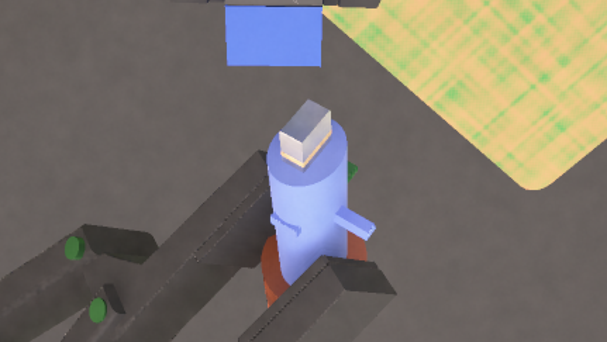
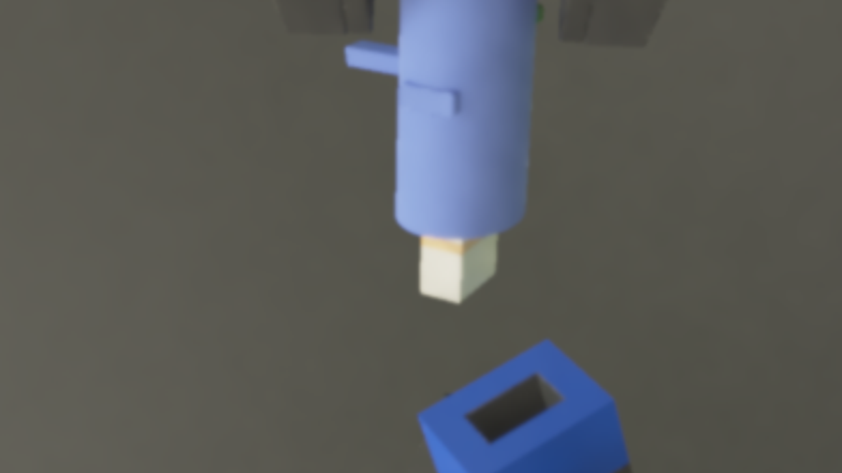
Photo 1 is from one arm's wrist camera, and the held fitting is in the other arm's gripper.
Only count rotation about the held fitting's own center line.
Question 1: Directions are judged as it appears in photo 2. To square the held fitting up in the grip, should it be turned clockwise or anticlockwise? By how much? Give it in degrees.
27 degrees anticlockwise
